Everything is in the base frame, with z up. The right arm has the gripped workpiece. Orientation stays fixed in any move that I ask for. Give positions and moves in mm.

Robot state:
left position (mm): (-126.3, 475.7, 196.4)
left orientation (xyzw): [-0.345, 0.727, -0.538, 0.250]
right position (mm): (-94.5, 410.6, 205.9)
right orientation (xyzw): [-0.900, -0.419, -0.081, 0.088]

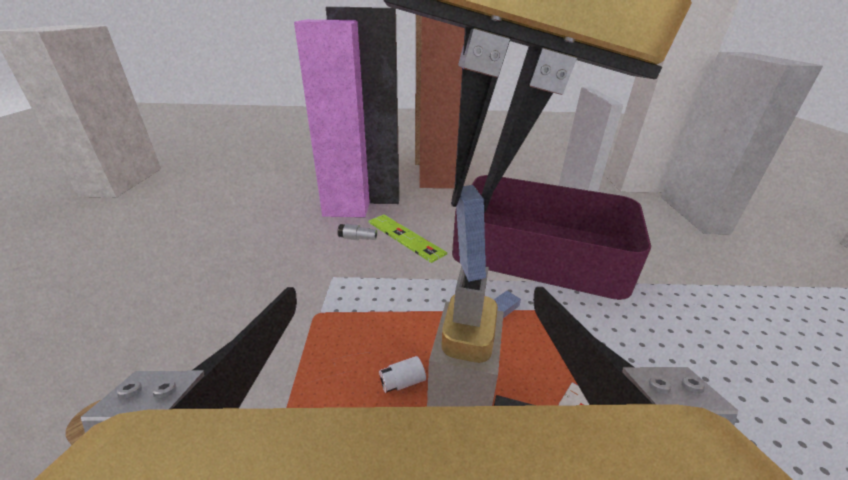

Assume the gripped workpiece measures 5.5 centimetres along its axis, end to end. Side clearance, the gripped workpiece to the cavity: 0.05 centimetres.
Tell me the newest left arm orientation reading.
[-0.345, 0.727, -0.538, 0.250]

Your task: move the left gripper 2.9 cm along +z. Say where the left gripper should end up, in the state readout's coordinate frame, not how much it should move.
(-126.3, 475.7, 225.4)

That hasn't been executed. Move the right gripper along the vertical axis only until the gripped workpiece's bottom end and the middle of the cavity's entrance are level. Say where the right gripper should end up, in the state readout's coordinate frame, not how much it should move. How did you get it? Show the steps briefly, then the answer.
Now at (-94.5, 410.6, 205.9)
Move by (0.0, 0.0, -10.3)
x: -94.5 + 0.0 = -94.5
y: 410.6 + 0.0 = 410.6
z: 205.9 - 10.3 = 195.6
Final answer: (-94.5, 410.6, 195.6)
